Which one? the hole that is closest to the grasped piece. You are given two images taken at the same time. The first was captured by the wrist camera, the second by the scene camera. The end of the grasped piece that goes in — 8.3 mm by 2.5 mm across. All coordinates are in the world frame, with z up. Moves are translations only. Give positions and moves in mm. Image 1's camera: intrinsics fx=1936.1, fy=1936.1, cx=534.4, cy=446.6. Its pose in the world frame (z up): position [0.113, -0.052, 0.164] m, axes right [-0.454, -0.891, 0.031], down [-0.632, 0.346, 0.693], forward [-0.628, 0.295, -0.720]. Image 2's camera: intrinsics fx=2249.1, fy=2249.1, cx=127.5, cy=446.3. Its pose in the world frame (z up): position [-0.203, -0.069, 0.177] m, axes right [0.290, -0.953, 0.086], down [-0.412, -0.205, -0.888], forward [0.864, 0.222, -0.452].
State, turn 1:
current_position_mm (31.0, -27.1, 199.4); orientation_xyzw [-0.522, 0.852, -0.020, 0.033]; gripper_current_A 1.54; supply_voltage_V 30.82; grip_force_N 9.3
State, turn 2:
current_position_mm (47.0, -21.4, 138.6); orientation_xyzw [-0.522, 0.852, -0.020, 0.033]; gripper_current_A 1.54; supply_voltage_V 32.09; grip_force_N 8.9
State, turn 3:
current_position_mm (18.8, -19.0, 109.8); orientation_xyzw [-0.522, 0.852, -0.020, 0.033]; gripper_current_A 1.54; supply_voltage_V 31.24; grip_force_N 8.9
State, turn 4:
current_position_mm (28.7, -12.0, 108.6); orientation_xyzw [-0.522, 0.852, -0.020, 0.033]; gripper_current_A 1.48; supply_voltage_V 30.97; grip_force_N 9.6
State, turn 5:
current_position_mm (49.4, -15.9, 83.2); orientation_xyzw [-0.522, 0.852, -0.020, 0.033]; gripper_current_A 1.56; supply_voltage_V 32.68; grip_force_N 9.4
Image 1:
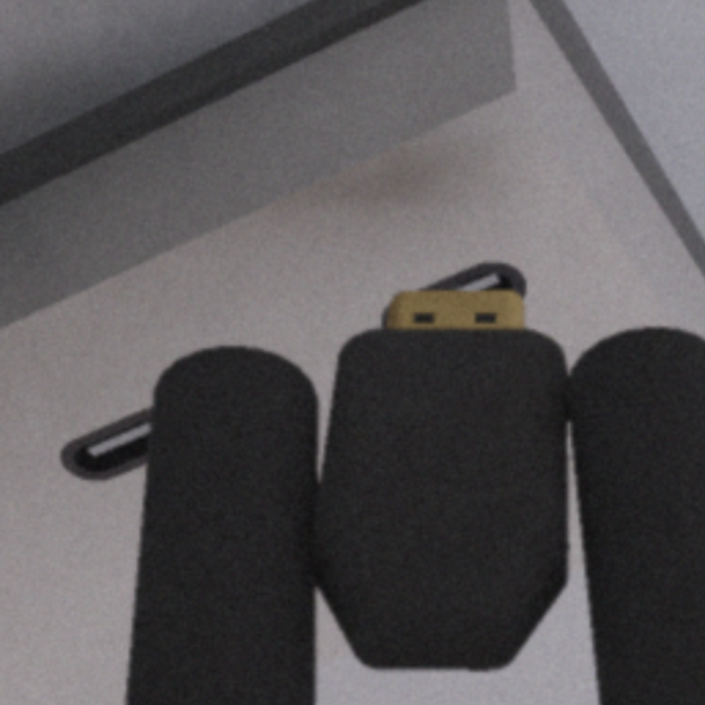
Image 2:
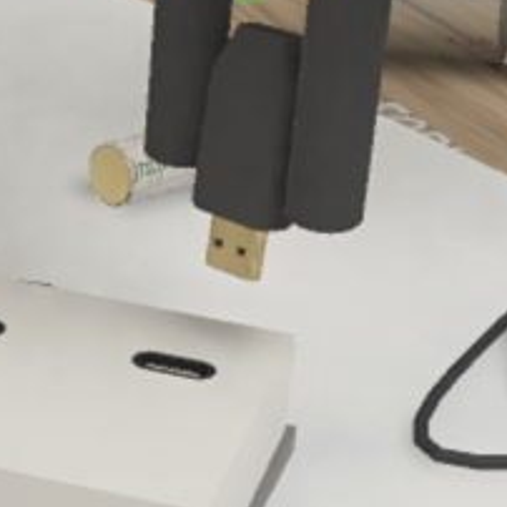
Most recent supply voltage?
32.68 V

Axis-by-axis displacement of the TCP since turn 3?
(30.6, 3.1, -26.6)

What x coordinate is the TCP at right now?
49.4

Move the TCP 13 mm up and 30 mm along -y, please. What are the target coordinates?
(49.4, -45.9, 96.2)
